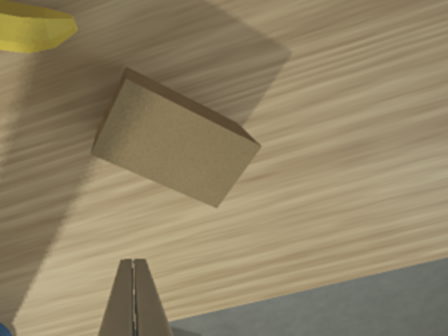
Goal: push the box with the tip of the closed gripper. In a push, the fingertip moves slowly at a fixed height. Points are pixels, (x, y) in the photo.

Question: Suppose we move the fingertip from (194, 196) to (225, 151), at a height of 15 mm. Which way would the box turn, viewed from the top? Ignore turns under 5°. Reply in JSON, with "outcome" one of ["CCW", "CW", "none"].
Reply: {"outcome": "CCW"}

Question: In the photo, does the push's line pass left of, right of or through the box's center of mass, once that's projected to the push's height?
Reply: Right of it

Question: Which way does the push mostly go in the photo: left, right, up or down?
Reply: up
